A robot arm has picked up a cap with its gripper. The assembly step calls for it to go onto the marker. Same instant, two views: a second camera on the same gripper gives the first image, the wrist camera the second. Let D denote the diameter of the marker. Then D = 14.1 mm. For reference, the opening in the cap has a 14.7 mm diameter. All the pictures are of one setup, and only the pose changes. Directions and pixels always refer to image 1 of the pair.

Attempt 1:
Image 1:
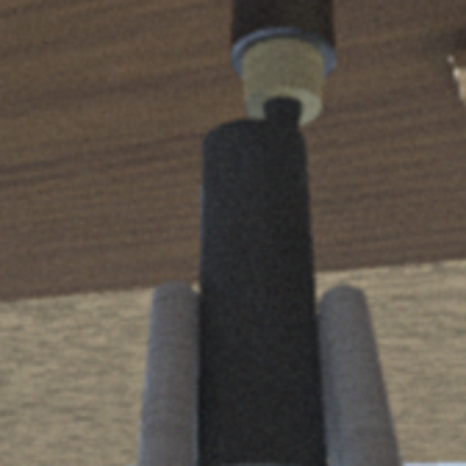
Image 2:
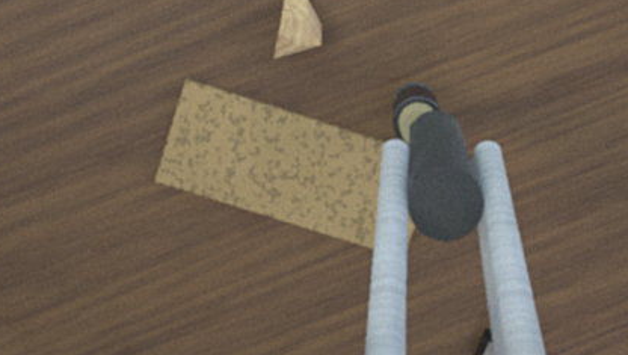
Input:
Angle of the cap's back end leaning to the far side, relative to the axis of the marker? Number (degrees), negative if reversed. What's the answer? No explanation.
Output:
0
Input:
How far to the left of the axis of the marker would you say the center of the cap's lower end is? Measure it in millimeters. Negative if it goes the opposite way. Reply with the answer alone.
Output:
4.8
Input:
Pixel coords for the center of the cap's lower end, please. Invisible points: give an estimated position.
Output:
[253, 144]
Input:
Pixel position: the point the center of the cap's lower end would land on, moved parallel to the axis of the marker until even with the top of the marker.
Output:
[253, 137]

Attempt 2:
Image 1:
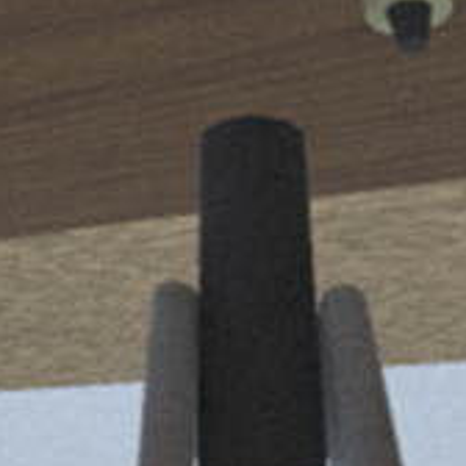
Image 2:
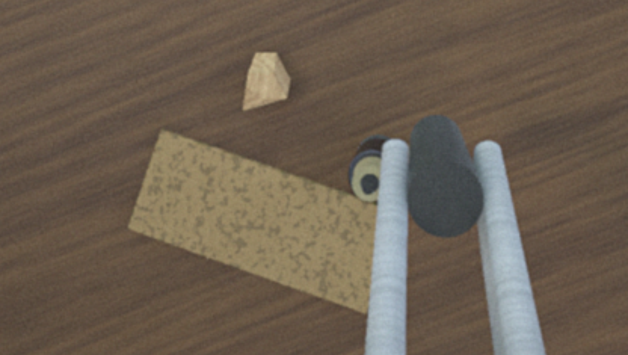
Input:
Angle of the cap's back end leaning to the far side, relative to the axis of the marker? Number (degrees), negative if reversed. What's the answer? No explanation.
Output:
-2
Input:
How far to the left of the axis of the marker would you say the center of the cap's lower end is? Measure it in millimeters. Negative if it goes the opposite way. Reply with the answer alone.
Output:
25.6
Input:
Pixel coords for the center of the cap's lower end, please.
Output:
[252, 140]
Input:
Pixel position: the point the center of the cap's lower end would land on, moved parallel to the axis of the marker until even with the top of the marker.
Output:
[251, 103]

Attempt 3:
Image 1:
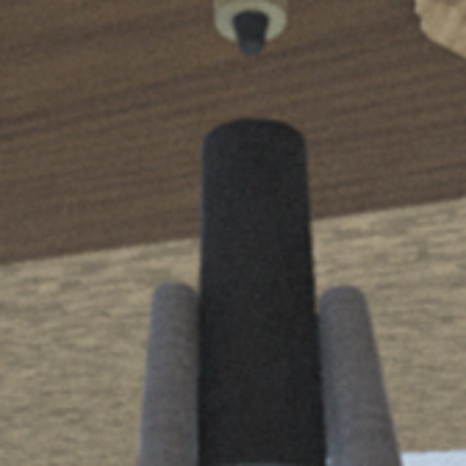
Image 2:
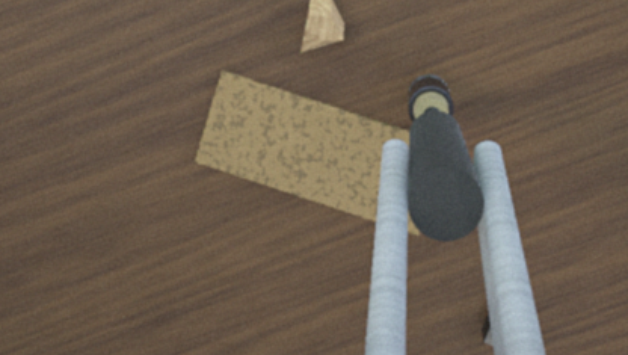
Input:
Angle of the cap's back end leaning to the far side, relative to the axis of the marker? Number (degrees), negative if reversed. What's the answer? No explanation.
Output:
0
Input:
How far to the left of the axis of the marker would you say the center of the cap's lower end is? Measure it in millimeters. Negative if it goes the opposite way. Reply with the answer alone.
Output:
0.0
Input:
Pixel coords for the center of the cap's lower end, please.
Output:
[253, 144]
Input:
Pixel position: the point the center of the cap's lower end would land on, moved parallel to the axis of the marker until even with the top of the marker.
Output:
[251, 48]

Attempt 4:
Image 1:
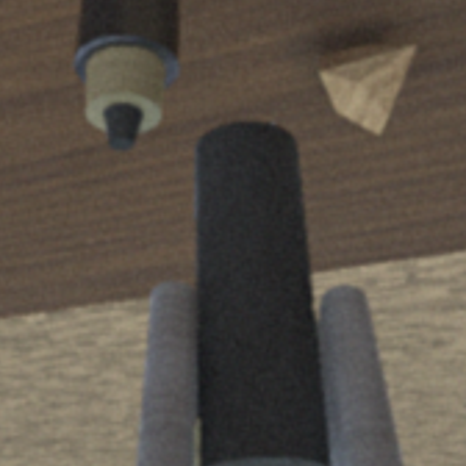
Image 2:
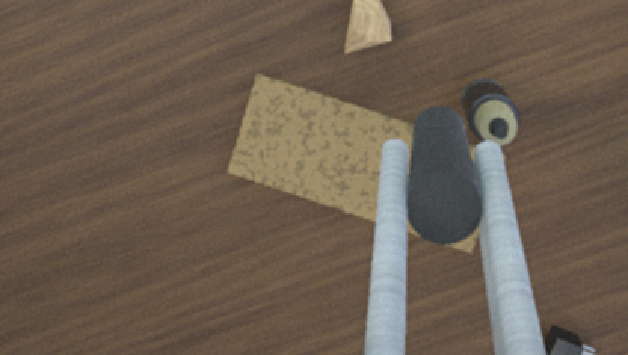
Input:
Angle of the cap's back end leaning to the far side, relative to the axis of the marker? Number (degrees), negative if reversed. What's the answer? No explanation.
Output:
-2
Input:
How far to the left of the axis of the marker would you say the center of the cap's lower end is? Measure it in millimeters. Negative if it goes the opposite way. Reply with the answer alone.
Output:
-20.5
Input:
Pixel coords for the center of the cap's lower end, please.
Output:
[245, 148]
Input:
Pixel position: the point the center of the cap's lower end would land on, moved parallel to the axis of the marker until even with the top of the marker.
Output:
[245, 146]

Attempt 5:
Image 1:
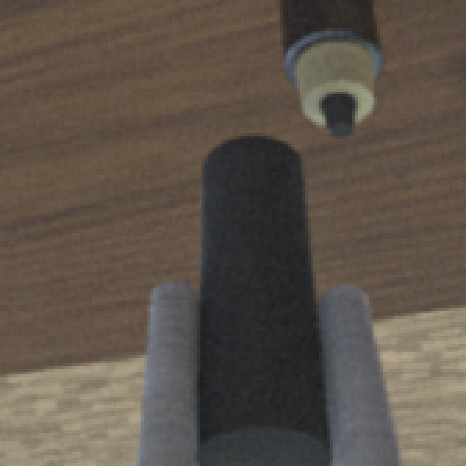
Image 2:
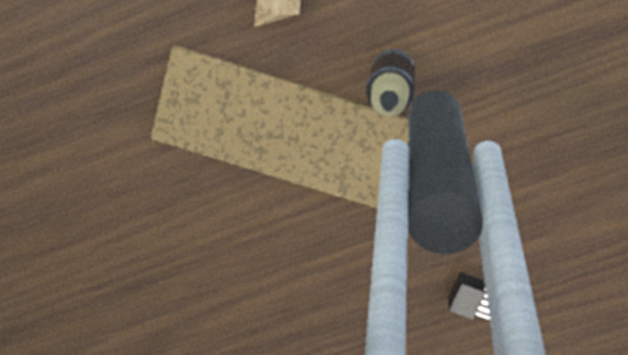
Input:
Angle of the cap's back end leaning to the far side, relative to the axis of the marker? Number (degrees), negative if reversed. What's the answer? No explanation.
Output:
-8
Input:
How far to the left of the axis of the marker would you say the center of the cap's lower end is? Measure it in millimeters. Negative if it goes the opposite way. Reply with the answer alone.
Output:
15.7
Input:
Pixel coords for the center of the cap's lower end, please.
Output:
[252, 169]
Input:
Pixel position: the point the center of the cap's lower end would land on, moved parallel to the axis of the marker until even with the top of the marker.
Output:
[251, 132]

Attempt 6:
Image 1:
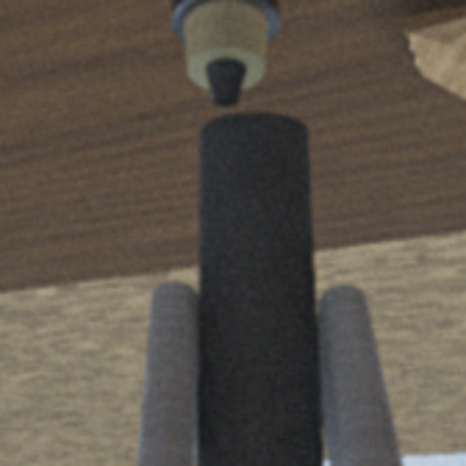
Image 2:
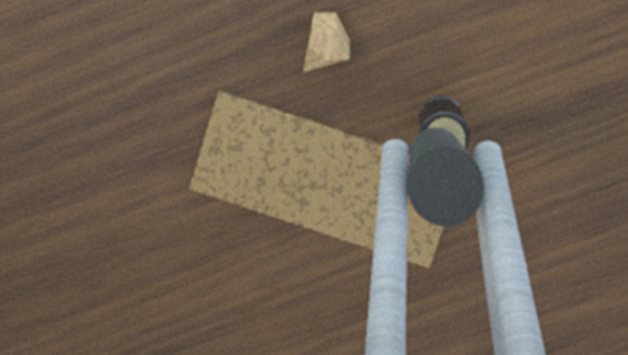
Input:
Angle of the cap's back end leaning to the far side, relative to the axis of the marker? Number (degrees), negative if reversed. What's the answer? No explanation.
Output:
11
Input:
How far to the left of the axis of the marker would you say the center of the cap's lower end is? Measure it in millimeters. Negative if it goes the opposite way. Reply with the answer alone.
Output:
-4.3
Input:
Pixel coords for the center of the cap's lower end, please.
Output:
[253, 130]
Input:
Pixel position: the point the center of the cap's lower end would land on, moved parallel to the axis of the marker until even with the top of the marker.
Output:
[252, 102]
